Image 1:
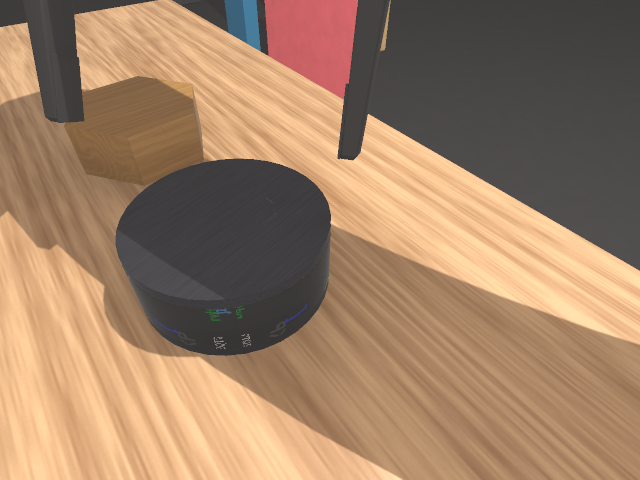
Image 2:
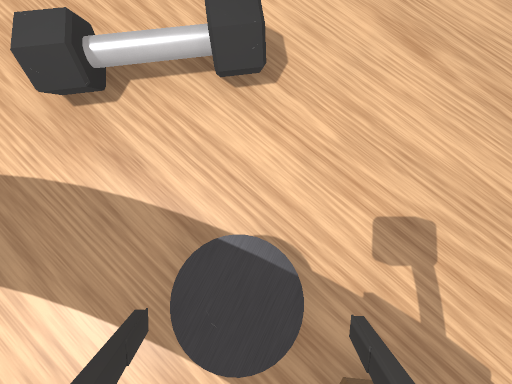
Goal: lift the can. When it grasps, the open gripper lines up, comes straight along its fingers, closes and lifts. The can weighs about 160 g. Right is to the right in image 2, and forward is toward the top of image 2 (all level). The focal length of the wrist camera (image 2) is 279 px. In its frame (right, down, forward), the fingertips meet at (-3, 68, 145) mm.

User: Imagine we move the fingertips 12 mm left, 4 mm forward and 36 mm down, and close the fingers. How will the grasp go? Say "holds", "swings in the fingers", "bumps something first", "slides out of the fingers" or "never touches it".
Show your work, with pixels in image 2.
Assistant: Open fingertips: (149, 302) and (311, 307)
Their height above the table: 30 mm
Way in: clear.
The fingers overlap it by 8 mm from their tips.
Width at the pads: 84 mm
Once gripped, the pads press on it head-on.
Weight: about 160 g
Center of mass: (238, 298)
The pads can hold that.
Answer: holds
